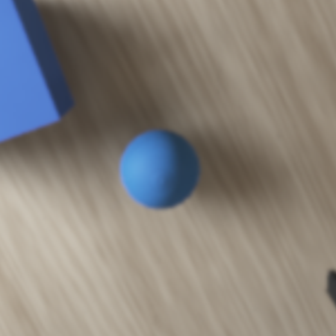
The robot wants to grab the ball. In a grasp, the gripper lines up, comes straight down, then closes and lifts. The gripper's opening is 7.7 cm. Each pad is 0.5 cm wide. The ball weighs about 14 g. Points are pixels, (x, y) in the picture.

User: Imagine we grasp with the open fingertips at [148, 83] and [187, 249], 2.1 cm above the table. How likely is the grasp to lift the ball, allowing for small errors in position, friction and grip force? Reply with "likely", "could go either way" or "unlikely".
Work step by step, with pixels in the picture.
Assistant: Way in: clear.
The fingers overlap it by 1.4 cm from their tips.
Width at the pads: 3.3 cm
Once gripped, the pads press on it about 10° from head-on.
Weight: about 14 g
Center of mass: [160, 169], 0.4 cm horizontally from the middle of where it's gripped
The pads can hold that.
Answer: likely
